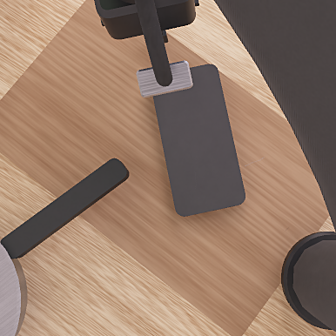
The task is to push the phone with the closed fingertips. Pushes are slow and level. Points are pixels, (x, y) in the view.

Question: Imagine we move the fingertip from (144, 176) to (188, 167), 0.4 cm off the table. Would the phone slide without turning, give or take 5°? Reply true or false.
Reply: false
